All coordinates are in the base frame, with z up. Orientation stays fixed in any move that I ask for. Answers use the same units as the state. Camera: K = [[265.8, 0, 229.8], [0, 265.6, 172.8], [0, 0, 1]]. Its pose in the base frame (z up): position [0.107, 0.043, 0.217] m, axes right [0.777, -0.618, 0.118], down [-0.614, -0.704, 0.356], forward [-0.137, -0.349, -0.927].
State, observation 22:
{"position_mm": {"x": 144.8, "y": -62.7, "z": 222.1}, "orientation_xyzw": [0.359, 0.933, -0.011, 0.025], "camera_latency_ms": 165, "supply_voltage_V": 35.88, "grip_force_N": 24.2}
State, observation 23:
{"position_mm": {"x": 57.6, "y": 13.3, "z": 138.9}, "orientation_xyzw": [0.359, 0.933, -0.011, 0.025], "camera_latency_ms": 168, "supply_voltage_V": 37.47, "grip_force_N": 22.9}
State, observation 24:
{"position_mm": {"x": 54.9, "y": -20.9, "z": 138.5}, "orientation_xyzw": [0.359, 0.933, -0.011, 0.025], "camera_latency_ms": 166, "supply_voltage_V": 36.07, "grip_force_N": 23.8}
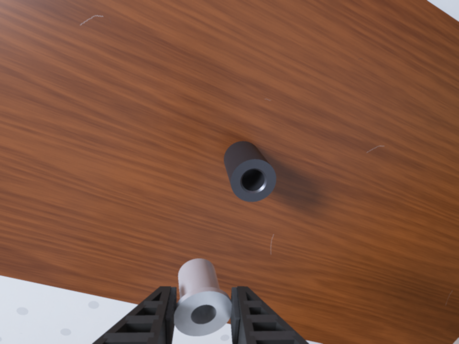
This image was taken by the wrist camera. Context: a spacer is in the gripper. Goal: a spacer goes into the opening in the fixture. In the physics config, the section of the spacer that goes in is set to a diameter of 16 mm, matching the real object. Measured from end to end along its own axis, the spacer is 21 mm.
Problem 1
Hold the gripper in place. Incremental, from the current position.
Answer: {"x": 0.0, "y": 0.0, "z": 0.0}

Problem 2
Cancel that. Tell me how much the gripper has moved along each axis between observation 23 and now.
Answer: {"x": -2.7, "y": -34.2, "z": -0.4}

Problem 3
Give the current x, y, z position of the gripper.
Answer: {"x": 54.9, "y": -20.9, "z": 138.5}

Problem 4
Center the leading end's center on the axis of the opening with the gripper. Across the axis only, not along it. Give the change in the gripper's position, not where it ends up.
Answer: {"x": 38.2, "y": -15.9, "z": 0.0}
